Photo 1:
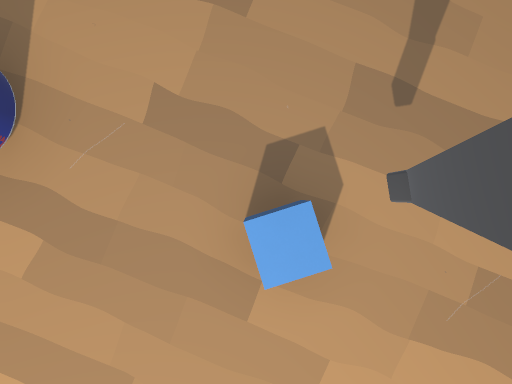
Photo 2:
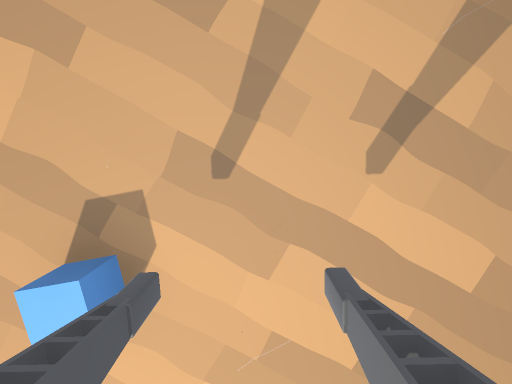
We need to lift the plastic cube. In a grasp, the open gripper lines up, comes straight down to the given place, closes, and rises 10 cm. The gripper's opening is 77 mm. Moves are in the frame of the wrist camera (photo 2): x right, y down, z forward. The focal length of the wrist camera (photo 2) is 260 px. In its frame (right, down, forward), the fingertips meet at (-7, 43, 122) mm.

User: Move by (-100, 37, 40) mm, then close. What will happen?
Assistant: It's held firmly, and lifts cleanly.

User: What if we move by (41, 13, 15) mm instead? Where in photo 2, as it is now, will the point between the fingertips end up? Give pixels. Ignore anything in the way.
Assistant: (322, 298)
